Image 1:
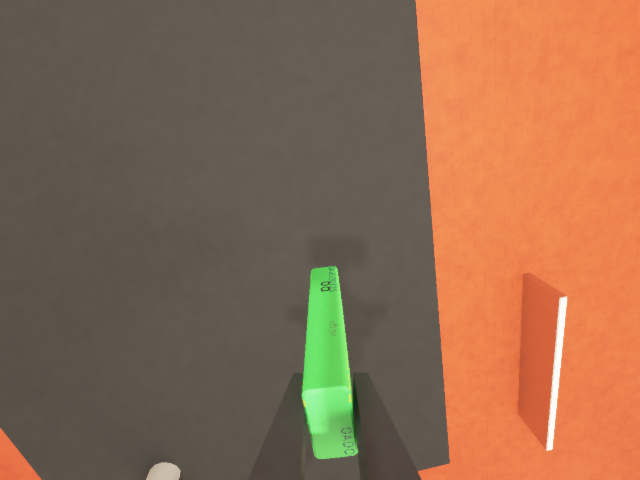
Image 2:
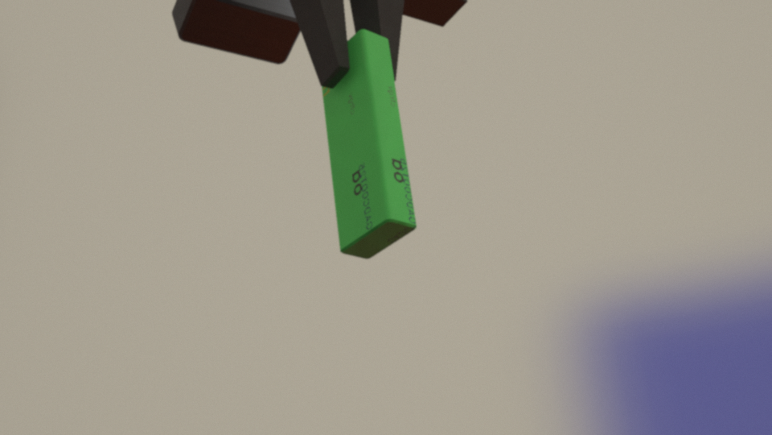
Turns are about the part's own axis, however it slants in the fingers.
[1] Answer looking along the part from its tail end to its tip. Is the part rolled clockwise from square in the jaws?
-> No

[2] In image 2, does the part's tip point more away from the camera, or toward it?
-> Toward

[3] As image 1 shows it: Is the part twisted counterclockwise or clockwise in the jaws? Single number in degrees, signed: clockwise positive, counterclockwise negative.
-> -8

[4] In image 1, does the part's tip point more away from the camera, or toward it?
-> Away
